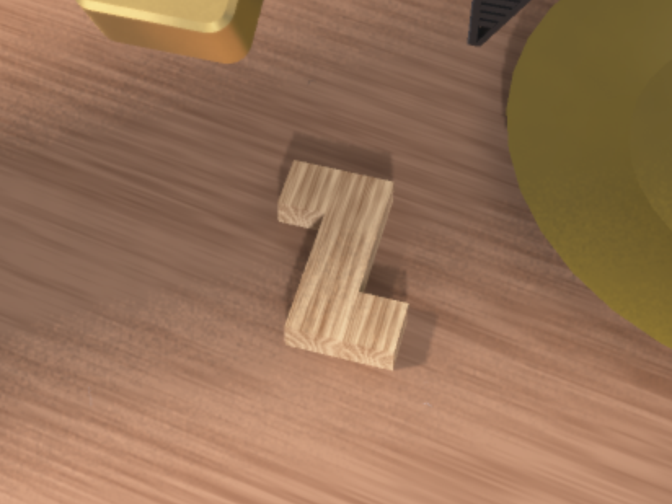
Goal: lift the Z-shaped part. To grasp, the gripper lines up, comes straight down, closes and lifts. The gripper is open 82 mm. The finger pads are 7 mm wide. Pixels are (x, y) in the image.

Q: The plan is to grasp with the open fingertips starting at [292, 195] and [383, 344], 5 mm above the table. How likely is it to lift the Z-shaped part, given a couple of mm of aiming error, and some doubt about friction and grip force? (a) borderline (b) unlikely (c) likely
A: b
